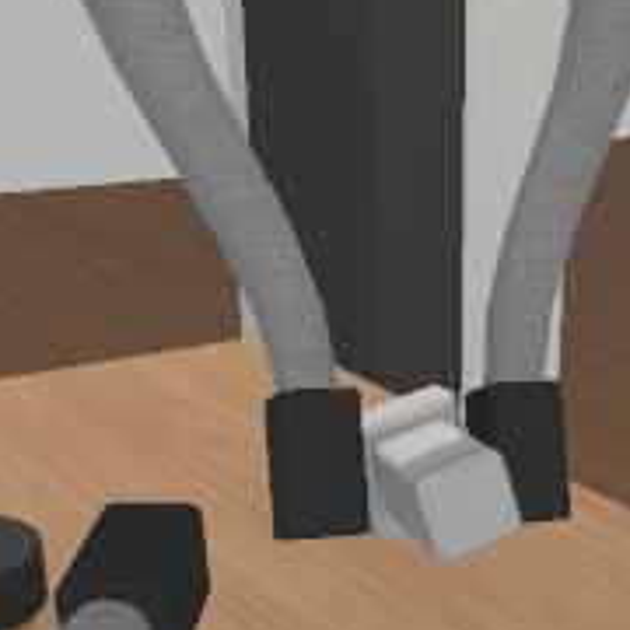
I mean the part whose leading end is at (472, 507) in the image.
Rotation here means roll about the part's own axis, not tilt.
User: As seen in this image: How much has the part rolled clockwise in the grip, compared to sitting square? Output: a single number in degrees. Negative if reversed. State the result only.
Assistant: -18
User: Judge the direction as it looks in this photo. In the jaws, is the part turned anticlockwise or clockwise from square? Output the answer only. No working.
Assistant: anticlockwise
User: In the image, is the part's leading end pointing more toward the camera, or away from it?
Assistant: toward
